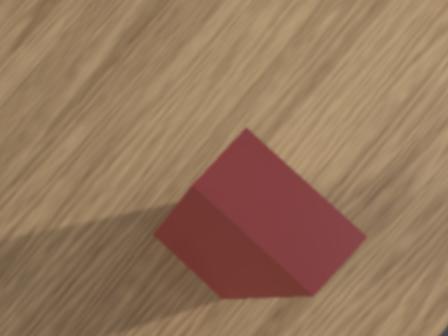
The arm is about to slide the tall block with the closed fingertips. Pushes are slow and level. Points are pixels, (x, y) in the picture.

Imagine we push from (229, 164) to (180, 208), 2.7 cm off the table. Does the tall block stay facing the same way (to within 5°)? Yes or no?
No
